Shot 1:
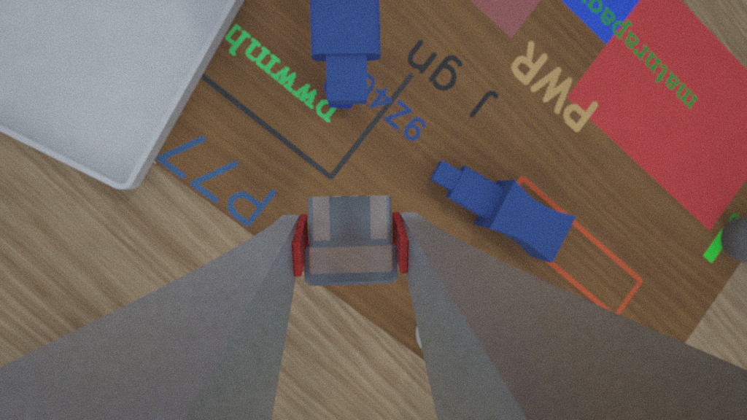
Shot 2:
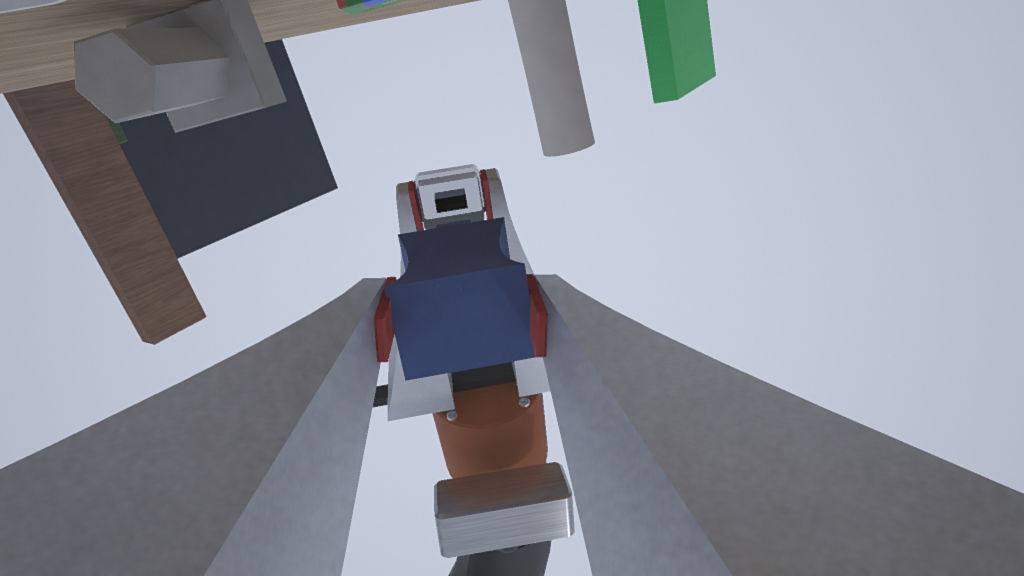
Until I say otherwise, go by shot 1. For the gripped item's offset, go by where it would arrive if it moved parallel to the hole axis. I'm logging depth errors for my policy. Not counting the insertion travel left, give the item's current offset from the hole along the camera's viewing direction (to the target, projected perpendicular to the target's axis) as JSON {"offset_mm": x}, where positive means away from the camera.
{"offset_mm": -3}
